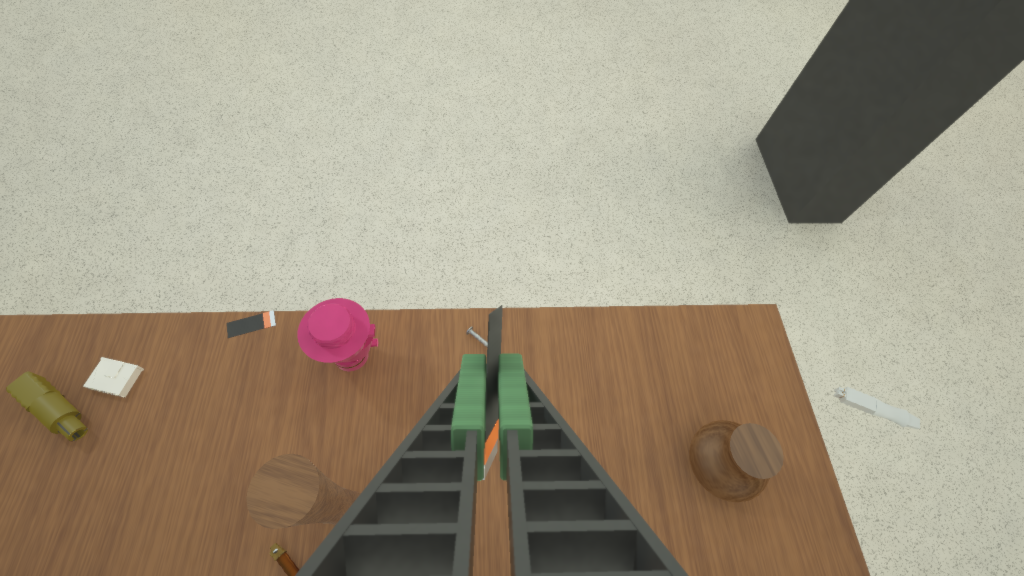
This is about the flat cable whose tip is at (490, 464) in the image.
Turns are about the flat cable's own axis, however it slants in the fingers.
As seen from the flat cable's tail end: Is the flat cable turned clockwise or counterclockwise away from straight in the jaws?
Clockwise
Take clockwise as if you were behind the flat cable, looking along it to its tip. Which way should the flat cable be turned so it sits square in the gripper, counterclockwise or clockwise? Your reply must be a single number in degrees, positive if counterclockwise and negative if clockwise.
12.2
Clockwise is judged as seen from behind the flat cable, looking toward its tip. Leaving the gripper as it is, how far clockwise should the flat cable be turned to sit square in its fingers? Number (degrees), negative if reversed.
-12.2
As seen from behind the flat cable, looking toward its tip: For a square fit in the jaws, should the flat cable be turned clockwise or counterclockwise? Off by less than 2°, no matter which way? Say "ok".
Counterclockwise
